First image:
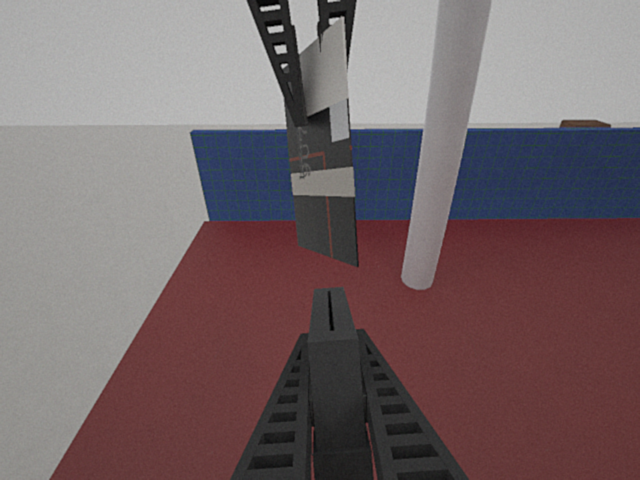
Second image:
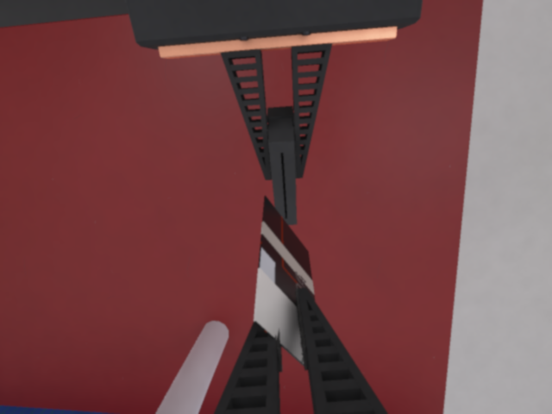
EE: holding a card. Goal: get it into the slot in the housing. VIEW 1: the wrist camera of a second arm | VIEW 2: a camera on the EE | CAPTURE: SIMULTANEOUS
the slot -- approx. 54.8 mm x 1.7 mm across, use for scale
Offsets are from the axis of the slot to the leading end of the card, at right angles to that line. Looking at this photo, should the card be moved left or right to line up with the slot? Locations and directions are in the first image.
It should be moved right.
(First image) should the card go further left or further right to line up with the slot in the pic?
further right
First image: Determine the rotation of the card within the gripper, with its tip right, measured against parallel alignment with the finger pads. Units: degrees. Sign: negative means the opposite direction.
-2
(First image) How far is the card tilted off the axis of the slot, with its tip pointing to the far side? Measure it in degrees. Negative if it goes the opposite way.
7
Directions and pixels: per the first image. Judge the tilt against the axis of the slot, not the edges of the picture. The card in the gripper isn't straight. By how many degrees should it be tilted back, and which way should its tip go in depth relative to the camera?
7°, tip toward the camera
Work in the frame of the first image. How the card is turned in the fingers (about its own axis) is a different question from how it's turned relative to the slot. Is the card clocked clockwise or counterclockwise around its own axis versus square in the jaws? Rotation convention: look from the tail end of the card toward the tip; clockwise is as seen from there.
counterclockwise
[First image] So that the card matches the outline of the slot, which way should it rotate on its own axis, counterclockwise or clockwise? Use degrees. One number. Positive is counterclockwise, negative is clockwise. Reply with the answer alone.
-29
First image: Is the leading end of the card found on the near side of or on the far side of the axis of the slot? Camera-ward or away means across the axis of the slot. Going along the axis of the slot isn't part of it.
far side
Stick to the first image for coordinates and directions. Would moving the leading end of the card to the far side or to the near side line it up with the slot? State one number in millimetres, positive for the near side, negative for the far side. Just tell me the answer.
15.3
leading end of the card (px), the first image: (323, 254)
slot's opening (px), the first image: (330, 306)
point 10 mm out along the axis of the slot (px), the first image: (328, 282)
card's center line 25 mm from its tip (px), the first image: (319, 200)
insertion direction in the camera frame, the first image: [0.08, 0.99, 0.08]
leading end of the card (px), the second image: (287, 225)
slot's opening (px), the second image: (284, 188)
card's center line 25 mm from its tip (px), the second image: (289, 251)
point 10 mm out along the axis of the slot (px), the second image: (284, 197)
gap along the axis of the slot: 19.7 mm
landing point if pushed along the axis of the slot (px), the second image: (286, 206)
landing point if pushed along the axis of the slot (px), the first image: (327, 297)
